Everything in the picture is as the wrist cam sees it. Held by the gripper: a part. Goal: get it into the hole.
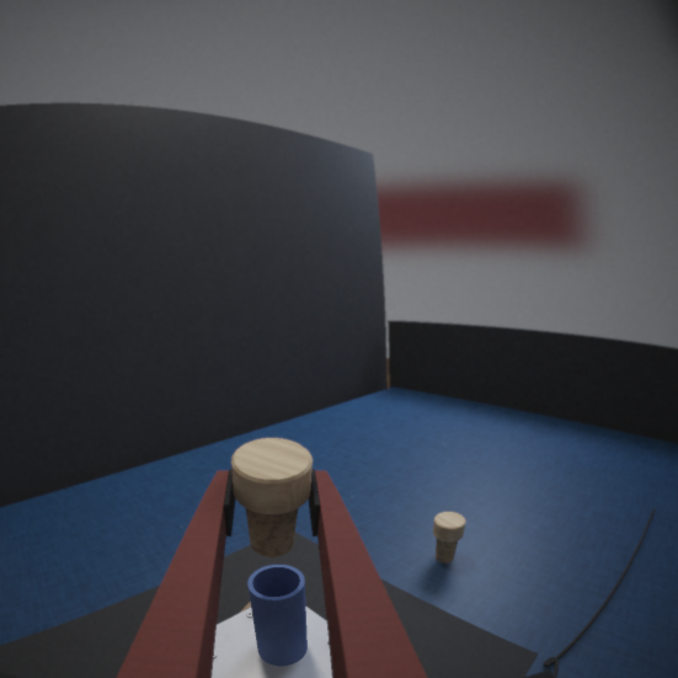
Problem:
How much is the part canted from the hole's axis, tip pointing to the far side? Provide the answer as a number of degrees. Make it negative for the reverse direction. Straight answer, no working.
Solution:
11
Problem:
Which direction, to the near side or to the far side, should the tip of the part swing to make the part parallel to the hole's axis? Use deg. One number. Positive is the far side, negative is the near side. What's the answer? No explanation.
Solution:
-11
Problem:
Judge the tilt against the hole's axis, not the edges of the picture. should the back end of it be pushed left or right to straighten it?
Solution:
left
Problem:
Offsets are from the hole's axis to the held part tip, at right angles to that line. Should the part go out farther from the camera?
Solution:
No
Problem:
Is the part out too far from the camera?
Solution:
Yes
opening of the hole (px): (276, 581)
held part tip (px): (271, 541)
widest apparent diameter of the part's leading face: 43 px
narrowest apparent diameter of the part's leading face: 30 px
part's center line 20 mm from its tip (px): (271, 505)
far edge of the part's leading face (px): (270, 527)
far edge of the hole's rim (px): (274, 567)
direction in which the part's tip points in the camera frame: [0.00, 0.89, 0.45]
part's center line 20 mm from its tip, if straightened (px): (268, 500)
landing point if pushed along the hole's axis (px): (275, 579)
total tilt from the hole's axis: 11°
